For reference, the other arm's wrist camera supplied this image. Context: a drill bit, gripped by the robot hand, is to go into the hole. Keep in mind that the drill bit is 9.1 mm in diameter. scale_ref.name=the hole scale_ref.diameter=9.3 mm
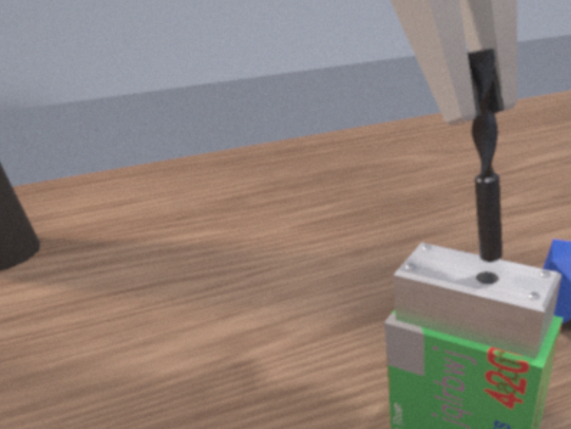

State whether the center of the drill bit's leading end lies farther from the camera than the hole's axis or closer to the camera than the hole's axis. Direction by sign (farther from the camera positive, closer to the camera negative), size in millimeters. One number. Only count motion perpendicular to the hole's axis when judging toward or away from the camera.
0.3

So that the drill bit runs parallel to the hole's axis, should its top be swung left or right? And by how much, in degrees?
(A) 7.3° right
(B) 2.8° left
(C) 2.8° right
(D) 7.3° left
A

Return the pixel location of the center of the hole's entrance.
[487, 277]

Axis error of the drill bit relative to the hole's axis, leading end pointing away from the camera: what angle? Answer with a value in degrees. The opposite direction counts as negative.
-4.9

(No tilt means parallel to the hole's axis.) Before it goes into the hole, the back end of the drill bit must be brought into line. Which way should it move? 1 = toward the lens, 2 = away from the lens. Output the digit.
1

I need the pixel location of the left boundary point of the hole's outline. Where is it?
[475, 276]

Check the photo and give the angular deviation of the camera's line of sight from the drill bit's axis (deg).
63.7

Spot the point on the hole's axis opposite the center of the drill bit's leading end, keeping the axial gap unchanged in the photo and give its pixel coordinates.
[489, 258]

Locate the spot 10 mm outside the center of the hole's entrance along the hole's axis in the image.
[489, 256]

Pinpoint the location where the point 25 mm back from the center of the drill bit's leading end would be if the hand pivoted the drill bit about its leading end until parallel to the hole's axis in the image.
[496, 198]

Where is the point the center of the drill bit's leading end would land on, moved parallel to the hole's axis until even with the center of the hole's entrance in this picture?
[489, 277]

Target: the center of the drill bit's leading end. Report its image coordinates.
[491, 258]

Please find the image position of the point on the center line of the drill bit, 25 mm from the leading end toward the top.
[488, 196]

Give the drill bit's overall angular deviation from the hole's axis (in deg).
8.8
